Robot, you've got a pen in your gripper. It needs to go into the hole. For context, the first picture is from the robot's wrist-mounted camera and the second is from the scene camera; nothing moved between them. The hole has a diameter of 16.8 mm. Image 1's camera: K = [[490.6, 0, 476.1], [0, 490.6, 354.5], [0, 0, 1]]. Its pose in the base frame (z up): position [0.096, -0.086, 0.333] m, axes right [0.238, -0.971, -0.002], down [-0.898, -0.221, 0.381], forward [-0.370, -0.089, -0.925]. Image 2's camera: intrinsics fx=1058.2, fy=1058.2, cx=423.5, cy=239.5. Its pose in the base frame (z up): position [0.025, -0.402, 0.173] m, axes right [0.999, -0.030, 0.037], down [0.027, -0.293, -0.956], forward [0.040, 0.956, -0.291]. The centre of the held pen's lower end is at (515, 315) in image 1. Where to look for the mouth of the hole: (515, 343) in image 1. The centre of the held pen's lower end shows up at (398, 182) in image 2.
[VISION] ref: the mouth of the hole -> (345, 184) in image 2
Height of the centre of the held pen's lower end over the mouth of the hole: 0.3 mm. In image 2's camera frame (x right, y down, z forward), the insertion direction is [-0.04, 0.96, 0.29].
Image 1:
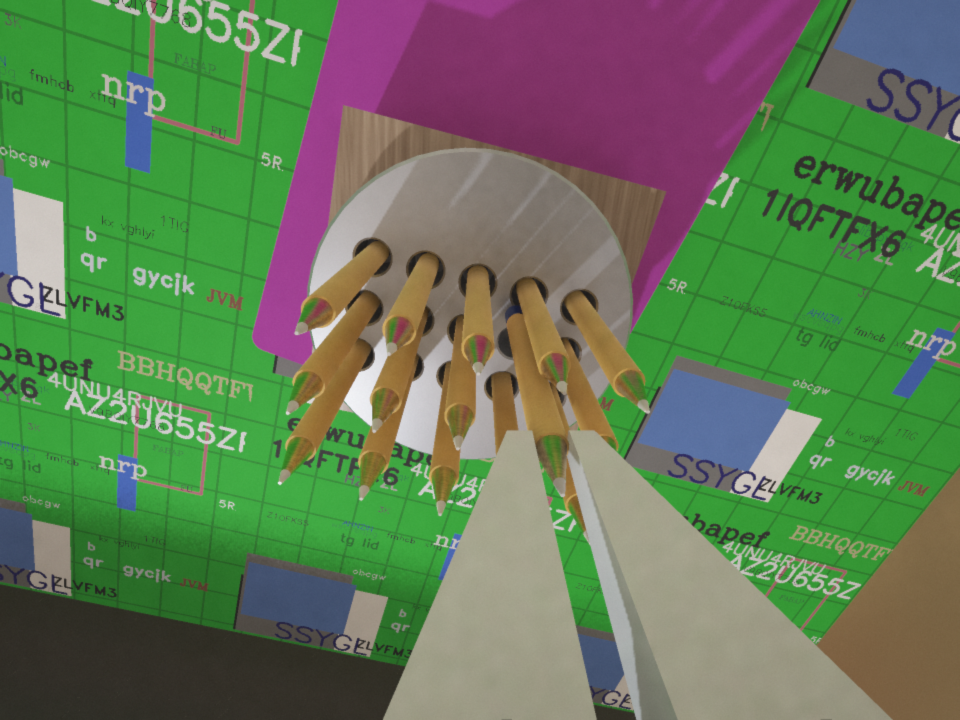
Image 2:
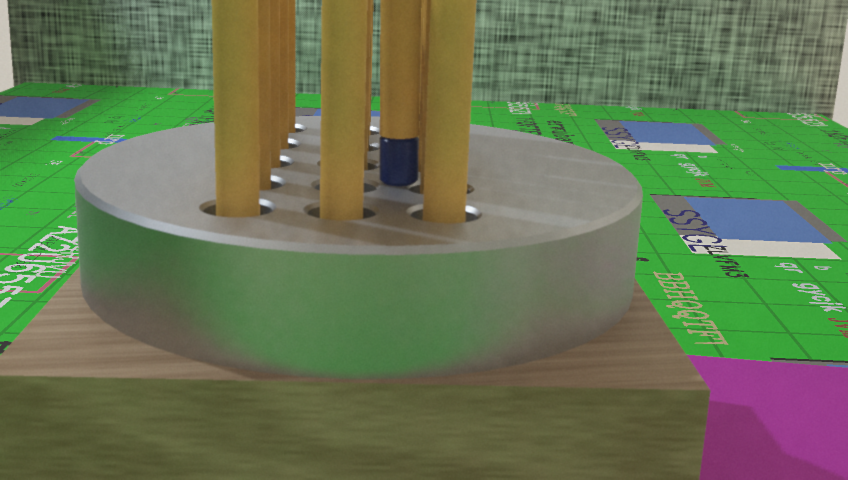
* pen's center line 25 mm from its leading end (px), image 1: (520, 333)
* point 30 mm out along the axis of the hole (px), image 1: (519, 367)
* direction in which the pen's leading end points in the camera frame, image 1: [-0.01, -0.40, 0.92]
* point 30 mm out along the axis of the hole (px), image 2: (347, 73)
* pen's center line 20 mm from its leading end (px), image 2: (399, 109)
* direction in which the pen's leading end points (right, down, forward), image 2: [-0.02, 0.95, 0.31]
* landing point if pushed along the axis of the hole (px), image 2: (398, 183)
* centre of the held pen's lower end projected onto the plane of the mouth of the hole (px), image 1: (515, 314)
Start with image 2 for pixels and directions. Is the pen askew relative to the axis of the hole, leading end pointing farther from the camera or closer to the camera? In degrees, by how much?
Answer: 1 deg farther
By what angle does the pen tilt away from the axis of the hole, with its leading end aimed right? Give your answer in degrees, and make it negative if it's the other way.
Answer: +1
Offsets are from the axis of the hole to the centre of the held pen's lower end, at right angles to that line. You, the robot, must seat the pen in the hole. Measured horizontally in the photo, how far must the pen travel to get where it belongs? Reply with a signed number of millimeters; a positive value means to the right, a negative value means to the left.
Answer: -14 mm
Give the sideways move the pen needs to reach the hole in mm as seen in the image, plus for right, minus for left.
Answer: -14 mm
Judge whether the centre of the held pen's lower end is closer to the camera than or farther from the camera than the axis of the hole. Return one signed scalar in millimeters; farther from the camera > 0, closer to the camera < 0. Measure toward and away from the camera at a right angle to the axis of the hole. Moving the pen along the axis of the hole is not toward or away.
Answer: +4
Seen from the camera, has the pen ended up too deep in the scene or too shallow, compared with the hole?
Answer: Too deep
